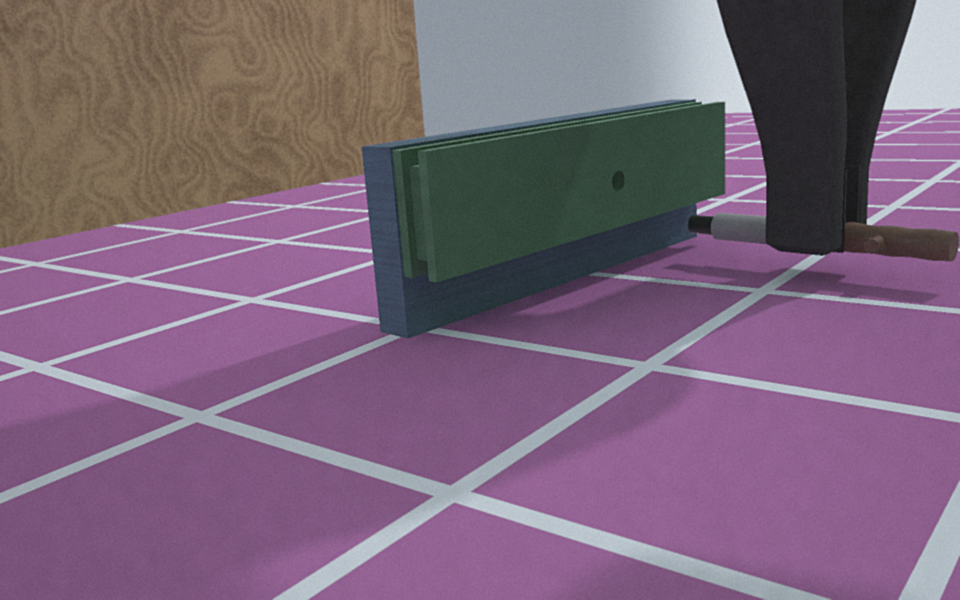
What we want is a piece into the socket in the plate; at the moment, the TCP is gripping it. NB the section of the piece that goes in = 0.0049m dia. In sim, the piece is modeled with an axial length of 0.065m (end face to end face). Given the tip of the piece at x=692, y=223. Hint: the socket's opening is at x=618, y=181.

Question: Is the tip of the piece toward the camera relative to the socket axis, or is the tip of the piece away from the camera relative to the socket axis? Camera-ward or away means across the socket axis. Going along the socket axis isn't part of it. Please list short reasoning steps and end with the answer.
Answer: Tip at x=692, y=223, socket at x=618, y=181
Gap along the axis ≈ 5.2 mm
Pushed straight in, it lands at x=675, y=222
Its miss has a component of 60.4 px away from the camera
Scale that way ≈ 2.17 px/mm
Offset = 60.4 / 2.17 = 27.8 mm
Answer: away
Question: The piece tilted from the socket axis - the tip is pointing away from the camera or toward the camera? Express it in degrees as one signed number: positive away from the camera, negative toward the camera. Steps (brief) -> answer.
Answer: If it were straight, the piece would be seen about 59° from end-on
It's seen about 59° from end-on
Its tail end leans 59 - 59 = 0°
Answer: 0
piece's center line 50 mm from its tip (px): x=884, y=240
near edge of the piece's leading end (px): x=687, y=223
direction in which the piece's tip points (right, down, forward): [-0.72, -0.13, 0.69]
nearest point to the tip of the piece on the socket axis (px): x=636, y=182
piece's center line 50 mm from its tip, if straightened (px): x=884, y=240
